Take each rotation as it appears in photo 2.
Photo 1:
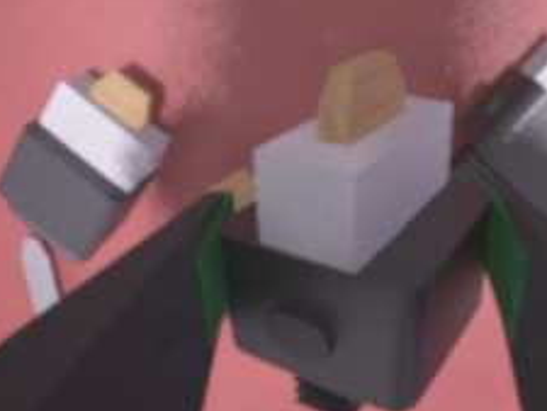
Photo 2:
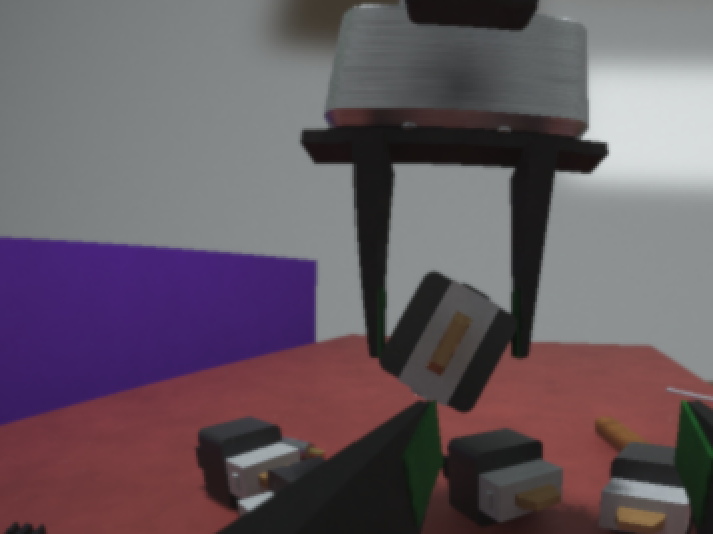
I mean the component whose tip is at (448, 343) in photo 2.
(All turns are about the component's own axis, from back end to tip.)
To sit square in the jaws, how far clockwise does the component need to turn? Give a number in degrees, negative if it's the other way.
-29
